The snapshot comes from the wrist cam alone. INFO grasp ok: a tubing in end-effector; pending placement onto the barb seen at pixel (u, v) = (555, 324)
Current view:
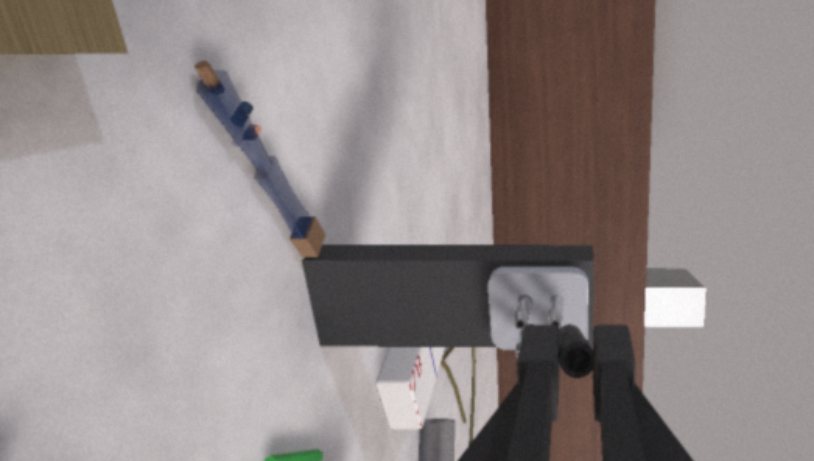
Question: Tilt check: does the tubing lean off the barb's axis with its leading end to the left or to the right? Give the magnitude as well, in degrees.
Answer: 1° left
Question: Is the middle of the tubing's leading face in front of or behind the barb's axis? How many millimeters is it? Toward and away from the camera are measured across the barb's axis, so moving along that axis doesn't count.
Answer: 0.5 mm in front
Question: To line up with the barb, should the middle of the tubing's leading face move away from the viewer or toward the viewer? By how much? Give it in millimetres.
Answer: 0.5 mm away
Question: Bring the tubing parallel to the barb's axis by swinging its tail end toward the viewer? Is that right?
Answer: no
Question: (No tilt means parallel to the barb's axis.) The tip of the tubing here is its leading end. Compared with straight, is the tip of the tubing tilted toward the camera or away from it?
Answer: The tip is tilted 24° away from the camera.
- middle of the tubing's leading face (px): (569, 336)
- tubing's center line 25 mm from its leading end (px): (572, 345)
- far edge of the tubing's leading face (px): (569, 349)
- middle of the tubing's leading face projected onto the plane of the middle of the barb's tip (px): (569, 324)
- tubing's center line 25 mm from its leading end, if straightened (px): (568, 380)
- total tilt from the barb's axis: 24°
